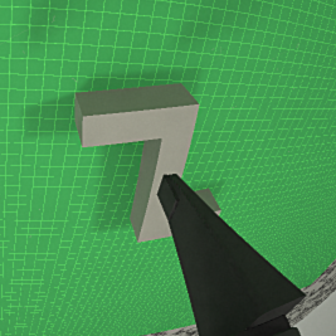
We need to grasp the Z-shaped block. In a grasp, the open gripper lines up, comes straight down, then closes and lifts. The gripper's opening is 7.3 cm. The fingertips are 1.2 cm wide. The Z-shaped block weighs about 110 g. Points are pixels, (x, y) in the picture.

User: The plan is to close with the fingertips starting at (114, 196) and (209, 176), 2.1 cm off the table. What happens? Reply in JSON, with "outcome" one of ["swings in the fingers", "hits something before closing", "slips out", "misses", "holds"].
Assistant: {"outcome": "holds"}
